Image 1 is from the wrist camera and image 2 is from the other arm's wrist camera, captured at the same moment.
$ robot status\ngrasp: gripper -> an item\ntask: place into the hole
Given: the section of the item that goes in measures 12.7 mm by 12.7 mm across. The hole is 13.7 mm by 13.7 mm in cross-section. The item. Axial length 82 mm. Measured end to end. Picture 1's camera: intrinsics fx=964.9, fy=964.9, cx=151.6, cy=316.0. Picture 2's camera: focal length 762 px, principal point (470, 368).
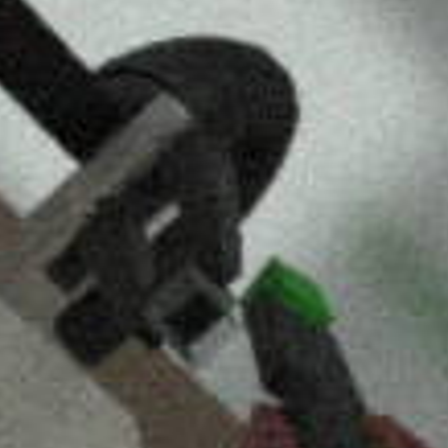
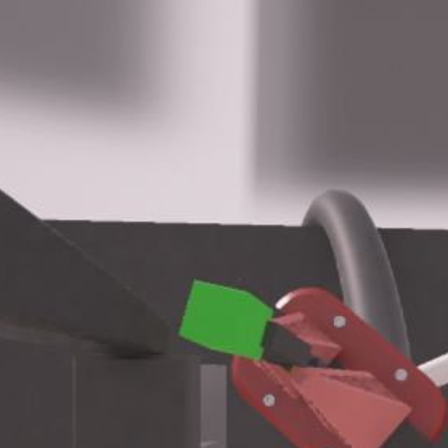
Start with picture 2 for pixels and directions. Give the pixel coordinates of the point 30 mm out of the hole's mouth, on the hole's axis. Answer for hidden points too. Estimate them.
(230, 402)

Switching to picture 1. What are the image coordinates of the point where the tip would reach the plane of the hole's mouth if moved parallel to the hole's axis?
(260, 270)

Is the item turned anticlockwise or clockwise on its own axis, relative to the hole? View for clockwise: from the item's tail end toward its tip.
anticlockwise

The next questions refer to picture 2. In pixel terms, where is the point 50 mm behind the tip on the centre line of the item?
(275, 348)

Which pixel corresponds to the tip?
(212, 313)

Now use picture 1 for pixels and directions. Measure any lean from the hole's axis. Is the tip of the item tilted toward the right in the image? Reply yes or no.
yes

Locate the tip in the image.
(277, 291)

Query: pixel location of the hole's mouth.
(198, 326)

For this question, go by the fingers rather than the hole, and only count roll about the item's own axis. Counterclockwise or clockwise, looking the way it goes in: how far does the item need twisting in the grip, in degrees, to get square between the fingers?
counterclockwise, 28 degrees

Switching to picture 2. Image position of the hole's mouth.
(183, 407)

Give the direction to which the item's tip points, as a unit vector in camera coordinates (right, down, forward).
[-0.03, -0.13, -0.99]

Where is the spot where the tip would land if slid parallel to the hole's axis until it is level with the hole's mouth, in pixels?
(183, 306)

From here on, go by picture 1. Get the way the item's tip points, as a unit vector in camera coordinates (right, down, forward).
[0.00, -0.38, 0.92]

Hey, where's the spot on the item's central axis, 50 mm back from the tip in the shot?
(313, 394)

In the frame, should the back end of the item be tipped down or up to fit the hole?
up

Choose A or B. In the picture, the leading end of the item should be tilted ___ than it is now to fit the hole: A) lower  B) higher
A

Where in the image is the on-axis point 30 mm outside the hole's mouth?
(221, 373)

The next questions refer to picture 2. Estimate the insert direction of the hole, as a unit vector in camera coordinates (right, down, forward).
[0.00, 0.00, -1.00]

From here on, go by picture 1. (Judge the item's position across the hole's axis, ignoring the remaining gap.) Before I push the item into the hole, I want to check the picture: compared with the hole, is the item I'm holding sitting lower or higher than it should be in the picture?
higher

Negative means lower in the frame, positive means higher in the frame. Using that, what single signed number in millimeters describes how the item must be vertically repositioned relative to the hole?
-14 mm

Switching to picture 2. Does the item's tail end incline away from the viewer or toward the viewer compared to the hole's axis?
toward

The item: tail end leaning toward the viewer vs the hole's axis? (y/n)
yes
